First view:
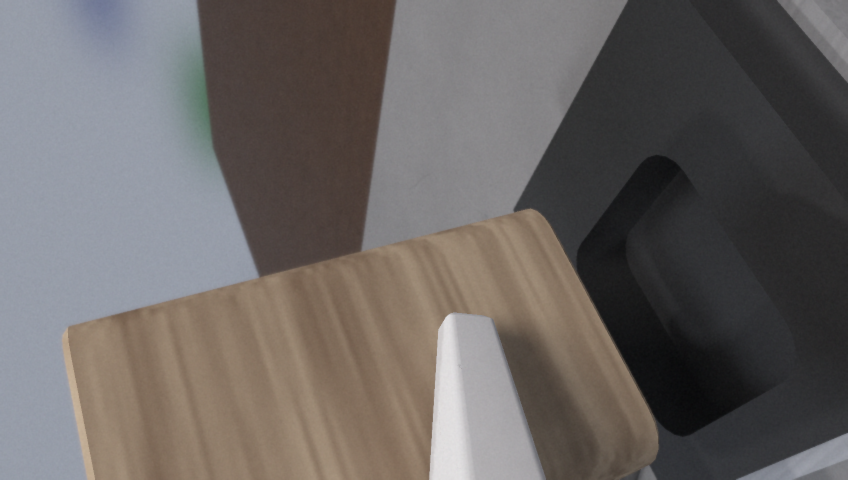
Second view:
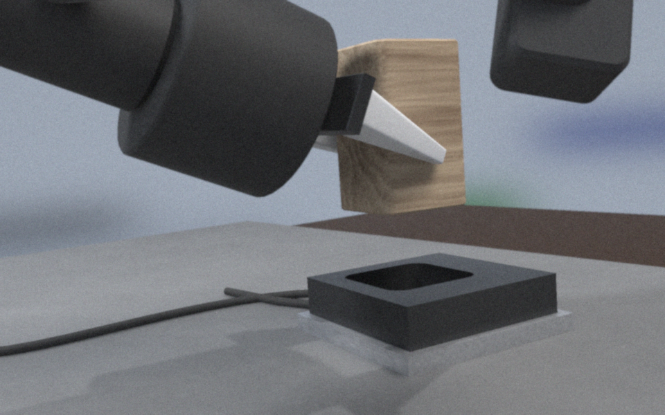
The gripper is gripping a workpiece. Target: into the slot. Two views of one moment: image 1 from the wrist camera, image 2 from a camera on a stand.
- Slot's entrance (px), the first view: x=665, y=302
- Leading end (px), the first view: x=549, y=362
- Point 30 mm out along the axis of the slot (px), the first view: x=543, y=343
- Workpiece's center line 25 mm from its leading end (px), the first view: x=423, y=406
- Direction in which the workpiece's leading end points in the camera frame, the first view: [0.90, -0.23, 0.36]
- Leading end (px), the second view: x=402, y=207
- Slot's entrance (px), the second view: x=408, y=275
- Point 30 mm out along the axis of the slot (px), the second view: x=404, y=213
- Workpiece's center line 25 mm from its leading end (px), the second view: x=399, y=153
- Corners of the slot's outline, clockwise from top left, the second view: x=338, y=276, x=417, y=261, x=481, y=274, x=396, y=292
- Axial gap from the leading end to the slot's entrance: 34 mm
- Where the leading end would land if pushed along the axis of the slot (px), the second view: x=406, y=279
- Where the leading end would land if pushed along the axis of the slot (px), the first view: x=694, y=311
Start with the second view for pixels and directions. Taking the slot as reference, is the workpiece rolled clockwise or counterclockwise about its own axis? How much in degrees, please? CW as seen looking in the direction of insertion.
1° clockwise
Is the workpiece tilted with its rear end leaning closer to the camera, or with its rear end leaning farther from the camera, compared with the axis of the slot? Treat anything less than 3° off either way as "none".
none
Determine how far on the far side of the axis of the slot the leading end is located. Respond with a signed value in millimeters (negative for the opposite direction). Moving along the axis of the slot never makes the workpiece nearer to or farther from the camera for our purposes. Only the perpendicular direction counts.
-8
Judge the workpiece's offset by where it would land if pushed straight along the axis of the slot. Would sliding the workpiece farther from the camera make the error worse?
No
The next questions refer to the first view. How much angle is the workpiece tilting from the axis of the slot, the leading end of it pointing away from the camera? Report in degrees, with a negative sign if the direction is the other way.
0
